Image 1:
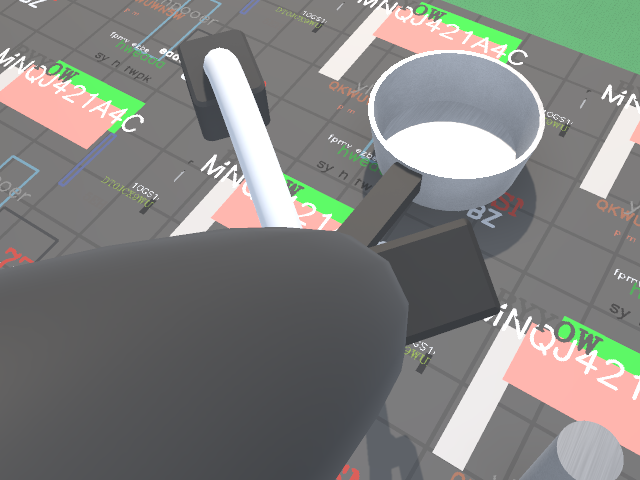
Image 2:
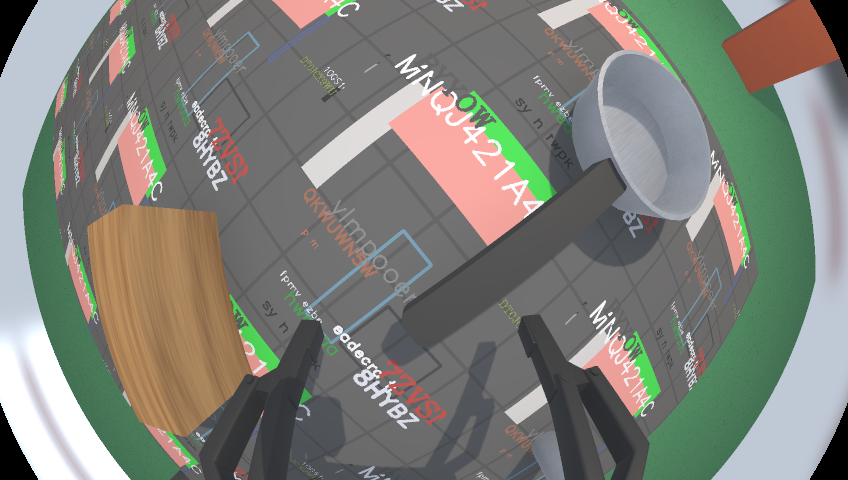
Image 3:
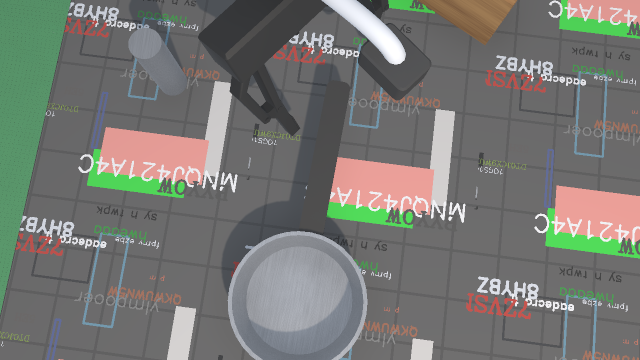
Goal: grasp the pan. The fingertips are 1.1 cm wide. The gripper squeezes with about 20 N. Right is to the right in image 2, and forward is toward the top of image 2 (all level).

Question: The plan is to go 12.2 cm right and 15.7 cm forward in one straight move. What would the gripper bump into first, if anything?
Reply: The pan
